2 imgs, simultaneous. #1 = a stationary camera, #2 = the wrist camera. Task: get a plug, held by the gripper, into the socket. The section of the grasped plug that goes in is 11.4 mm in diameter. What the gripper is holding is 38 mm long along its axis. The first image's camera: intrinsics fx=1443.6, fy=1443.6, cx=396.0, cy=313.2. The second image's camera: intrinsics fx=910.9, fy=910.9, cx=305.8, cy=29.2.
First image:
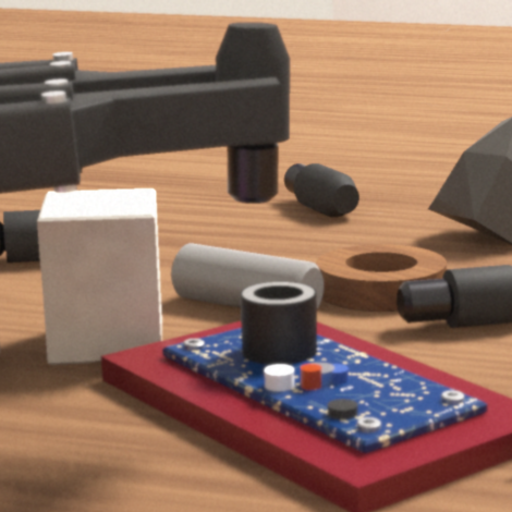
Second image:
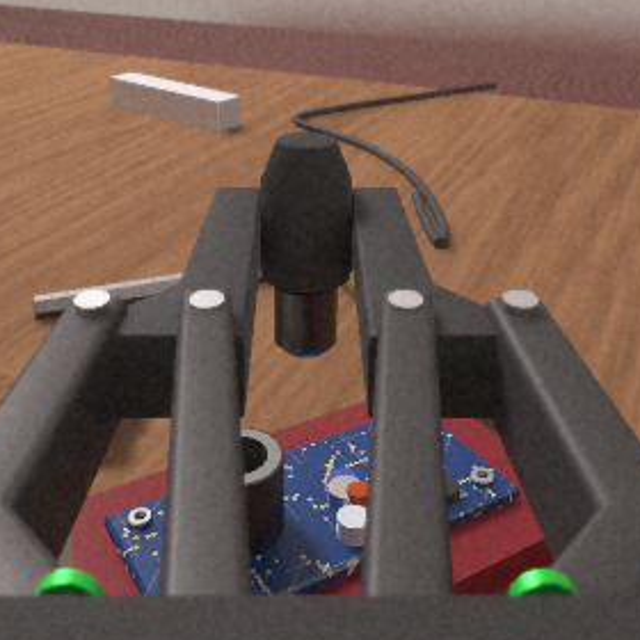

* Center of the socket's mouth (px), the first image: (278, 292)
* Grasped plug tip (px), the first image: (252, 199)
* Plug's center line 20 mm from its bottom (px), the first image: (252, 110)
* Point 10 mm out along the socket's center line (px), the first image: (277, 252)
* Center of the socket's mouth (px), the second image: (236, 455)
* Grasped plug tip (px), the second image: (305, 347)
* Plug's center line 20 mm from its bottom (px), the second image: (306, 240)
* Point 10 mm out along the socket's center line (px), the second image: (236, 407)
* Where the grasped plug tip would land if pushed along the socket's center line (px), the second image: (305, 478)
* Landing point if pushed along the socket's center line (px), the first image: (255, 311)
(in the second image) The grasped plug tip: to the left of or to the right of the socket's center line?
Right
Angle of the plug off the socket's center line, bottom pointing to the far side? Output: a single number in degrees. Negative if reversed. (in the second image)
-2
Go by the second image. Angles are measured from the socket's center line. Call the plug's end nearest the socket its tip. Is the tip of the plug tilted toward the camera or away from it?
toward
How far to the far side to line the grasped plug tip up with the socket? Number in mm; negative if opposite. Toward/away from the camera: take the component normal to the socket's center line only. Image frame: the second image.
7.2
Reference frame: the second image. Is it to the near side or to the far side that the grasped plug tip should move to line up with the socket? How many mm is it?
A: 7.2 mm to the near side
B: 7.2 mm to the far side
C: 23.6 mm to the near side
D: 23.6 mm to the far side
B
